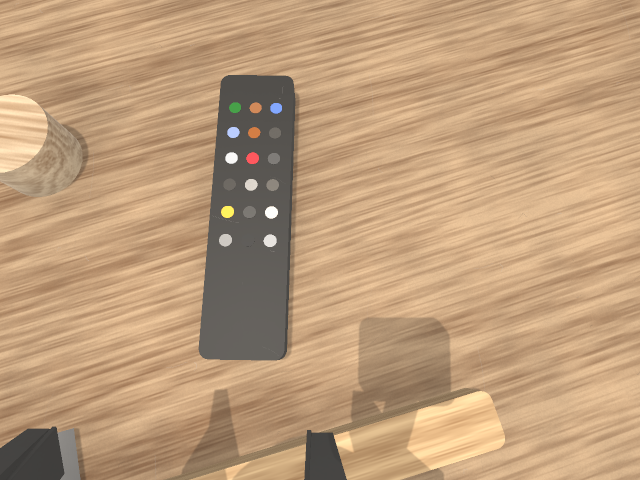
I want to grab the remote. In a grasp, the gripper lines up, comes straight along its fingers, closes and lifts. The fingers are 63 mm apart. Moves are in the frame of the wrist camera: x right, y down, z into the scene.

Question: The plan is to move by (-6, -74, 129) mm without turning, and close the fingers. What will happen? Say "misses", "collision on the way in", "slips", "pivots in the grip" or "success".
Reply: success
